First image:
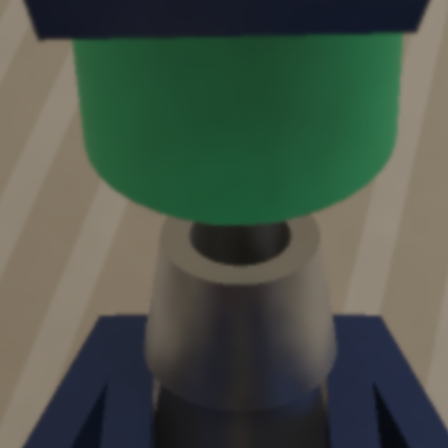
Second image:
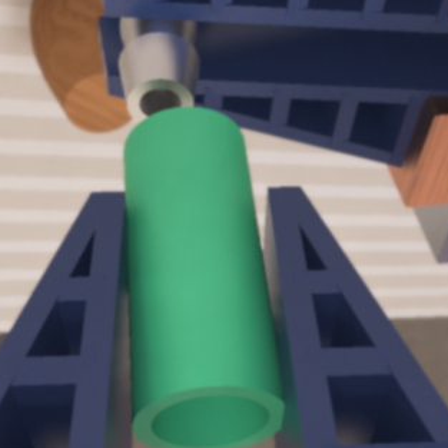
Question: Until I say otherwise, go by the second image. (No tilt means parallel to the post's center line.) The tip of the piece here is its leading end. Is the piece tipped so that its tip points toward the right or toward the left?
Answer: Its tip points toward the left.
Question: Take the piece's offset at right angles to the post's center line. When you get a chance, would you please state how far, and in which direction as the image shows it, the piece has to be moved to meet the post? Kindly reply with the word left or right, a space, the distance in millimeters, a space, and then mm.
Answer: left 2.4 mm
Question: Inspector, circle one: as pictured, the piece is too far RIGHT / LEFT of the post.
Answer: Right
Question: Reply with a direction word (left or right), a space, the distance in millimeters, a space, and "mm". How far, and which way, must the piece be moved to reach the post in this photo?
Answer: left 2.4 mm
